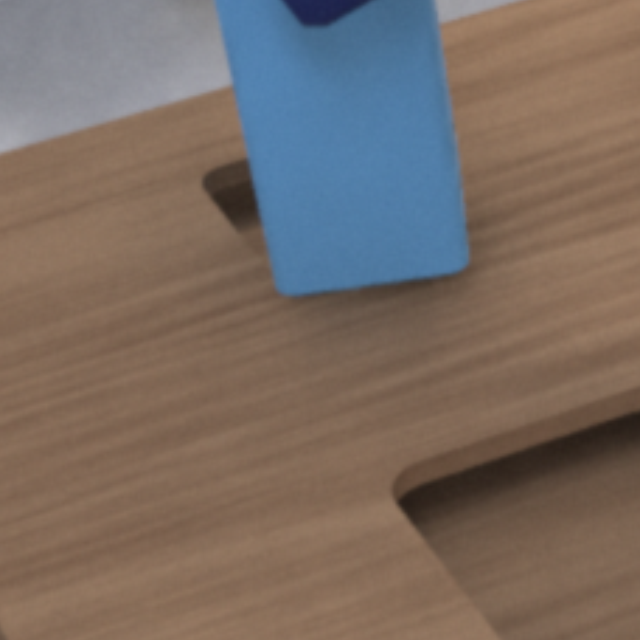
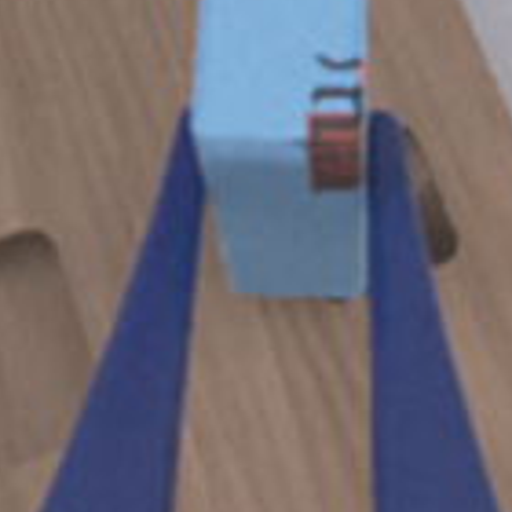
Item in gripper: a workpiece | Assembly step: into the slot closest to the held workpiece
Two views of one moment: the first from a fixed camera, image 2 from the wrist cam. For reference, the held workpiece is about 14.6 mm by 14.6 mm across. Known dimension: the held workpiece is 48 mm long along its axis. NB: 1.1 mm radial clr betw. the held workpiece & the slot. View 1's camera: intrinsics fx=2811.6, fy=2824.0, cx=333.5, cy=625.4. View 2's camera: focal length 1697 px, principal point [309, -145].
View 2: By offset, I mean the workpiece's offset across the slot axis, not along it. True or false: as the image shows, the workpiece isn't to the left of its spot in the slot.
False

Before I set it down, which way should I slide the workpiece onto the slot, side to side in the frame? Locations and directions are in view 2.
Right

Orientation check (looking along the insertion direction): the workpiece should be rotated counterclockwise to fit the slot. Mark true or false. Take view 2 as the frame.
True

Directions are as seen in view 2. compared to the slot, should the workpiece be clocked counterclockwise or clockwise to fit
counterclockwise

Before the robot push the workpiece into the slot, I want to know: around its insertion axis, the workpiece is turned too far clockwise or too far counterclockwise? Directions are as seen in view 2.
Too far clockwise

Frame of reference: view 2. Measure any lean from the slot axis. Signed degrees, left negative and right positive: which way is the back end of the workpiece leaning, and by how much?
-3.2°

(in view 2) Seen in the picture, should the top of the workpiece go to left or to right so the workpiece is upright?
right

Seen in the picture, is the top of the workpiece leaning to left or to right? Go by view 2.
left

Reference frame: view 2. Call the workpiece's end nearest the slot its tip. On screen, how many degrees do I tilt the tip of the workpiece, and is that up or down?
5.1°, up

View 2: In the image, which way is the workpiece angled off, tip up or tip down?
Tip down

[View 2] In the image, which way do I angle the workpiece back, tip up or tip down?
Tip up

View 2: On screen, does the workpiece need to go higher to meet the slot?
Yes

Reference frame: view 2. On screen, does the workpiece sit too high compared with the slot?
No

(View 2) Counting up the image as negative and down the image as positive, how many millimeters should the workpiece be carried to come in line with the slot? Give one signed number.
-3 mm
